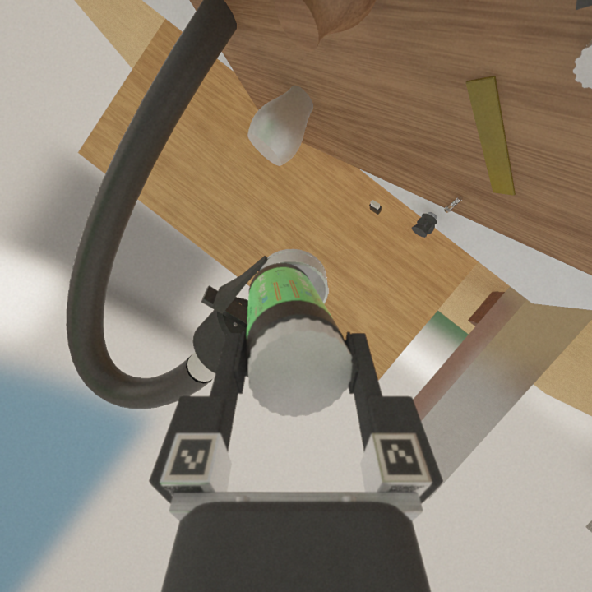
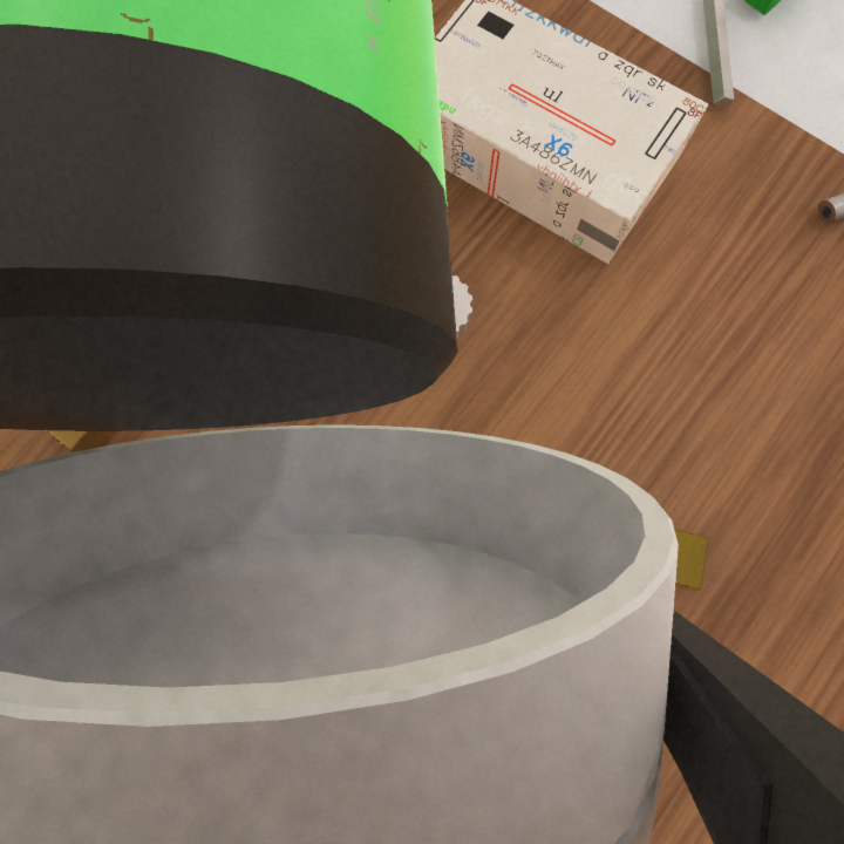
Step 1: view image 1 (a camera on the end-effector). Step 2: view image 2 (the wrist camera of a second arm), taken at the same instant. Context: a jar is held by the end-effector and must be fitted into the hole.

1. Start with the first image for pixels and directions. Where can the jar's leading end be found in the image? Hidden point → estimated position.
(280, 292)
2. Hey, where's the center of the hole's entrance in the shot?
(291, 292)
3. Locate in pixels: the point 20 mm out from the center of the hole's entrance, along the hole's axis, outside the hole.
(291, 306)
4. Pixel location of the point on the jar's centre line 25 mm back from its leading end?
(283, 304)
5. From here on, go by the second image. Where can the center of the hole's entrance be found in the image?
(291, 495)
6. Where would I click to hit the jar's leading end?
(149, 395)
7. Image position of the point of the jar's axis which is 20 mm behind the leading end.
(144, 187)
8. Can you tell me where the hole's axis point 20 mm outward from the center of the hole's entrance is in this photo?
(283, 280)
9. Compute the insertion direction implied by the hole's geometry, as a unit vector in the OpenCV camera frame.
[0.00, 0.98, 0.19]
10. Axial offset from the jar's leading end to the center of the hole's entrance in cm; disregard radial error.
0.97 cm
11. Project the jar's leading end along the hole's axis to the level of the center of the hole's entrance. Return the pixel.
(156, 497)
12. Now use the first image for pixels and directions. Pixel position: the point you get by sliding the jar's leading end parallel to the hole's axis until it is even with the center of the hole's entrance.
(281, 286)
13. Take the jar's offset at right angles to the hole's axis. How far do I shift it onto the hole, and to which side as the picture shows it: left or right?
10.4 mm to the right
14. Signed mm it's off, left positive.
10.4 mm
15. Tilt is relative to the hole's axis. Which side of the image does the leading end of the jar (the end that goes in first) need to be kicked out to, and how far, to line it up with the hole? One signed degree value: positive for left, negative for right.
-8°
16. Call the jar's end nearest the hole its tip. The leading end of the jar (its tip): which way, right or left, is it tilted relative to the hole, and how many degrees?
Left, 8°
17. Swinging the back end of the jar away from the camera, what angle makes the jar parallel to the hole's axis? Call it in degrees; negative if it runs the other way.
16
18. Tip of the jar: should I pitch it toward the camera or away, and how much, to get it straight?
Toward, 16°
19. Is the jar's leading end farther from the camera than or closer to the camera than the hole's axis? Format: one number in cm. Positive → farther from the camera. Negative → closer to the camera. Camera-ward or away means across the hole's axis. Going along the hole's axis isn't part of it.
-0.70
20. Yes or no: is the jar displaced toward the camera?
Yes
